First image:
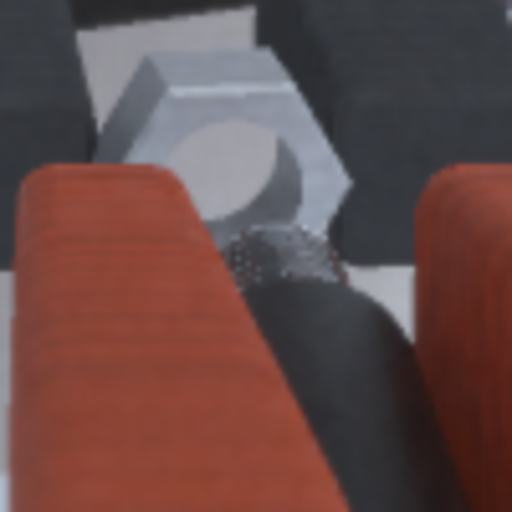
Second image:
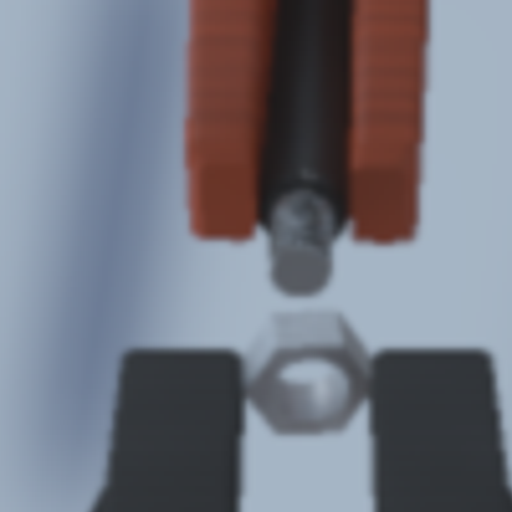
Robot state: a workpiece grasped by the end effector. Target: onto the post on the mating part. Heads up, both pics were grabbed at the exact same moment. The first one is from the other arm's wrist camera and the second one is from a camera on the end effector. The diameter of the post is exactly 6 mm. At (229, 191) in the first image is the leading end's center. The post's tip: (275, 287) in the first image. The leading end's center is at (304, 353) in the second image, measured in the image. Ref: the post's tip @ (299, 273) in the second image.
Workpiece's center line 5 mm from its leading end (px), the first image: (206, 152)
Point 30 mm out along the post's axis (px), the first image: (209, 49)
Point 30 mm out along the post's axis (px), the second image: (286, 501)
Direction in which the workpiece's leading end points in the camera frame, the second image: [-0.09, -0.63, 0.78]
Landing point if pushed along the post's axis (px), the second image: (308, 275)
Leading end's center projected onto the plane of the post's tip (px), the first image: (256, 291)
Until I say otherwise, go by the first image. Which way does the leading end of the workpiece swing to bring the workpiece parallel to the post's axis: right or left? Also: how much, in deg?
Left, 7°
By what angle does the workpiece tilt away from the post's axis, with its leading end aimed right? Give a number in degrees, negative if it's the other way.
+7
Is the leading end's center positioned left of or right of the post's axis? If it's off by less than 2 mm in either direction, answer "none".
none
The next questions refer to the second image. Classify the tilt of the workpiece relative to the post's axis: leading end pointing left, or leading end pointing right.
Left
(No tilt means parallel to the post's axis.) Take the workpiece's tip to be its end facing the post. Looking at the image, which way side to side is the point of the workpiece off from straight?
Left
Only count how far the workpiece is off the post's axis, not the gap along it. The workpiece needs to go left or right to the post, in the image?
Left
